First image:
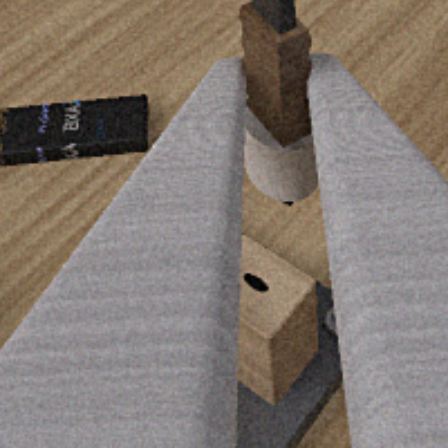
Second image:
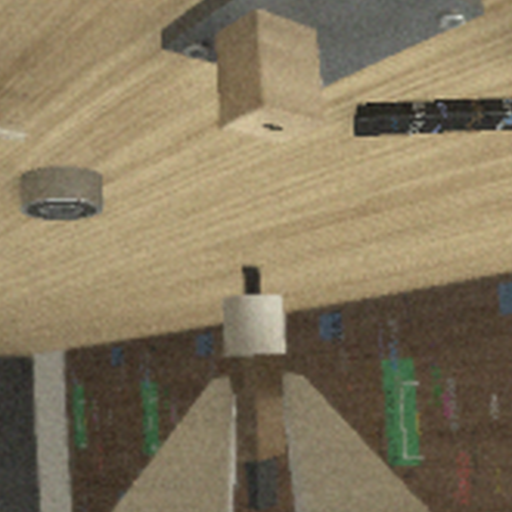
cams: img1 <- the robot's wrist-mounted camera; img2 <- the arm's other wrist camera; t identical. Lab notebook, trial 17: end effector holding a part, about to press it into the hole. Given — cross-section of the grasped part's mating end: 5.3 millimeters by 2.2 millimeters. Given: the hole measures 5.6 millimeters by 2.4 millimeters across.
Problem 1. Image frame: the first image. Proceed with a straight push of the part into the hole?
Not yet. Tilt the part's back end 2.2 degrees to the near side, pivoting on its leading end. Turn it 20.1 degrees counterclockwise, as seen from its back end. Move the part 5.8 mm left and 4.6 mm to the far side. Then slide it straight in.
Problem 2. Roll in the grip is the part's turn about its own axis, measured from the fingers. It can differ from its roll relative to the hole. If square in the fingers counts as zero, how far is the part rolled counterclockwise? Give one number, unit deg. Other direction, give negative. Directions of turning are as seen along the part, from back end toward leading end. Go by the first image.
30.3
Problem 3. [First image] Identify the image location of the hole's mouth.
(255, 282)
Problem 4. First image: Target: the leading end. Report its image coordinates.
(283, 194)
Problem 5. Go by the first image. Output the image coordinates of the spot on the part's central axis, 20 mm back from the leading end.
(278, 102)
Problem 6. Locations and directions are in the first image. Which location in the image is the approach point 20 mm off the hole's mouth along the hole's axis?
(249, 212)
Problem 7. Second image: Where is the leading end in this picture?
(251, 266)
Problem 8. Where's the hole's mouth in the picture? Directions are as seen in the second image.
(272, 127)
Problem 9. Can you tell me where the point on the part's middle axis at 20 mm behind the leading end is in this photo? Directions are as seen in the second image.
(256, 371)
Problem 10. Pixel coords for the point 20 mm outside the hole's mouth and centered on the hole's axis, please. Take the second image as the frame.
(278, 221)
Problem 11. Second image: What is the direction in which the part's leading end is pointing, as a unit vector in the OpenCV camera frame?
[-0.05, -0.99, 0.13]
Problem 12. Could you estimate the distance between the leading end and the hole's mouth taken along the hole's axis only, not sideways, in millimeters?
29.6
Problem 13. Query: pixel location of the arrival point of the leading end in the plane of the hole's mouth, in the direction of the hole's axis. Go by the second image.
(243, 121)
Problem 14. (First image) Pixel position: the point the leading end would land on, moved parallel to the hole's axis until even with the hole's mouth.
(289, 302)
